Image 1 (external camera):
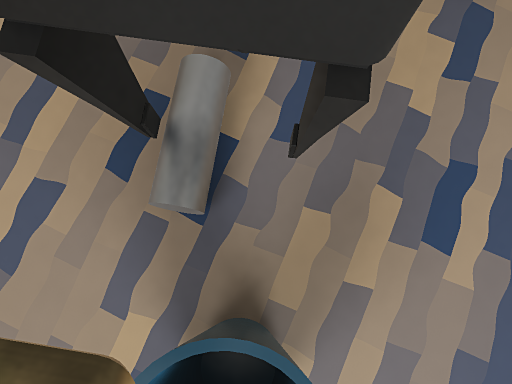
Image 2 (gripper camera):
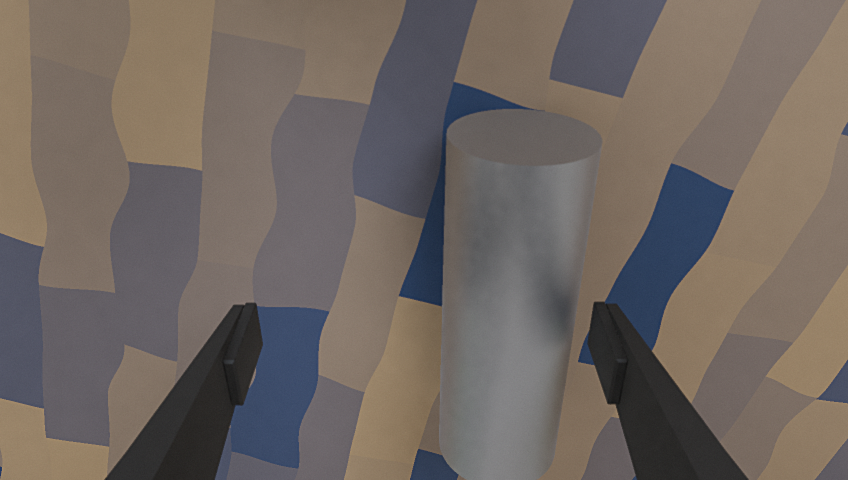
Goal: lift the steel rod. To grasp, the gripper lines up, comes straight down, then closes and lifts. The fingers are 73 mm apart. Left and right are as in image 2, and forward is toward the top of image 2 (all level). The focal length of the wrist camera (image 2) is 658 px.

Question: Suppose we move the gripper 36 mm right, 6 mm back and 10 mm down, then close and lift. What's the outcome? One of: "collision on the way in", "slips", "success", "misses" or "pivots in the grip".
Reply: success
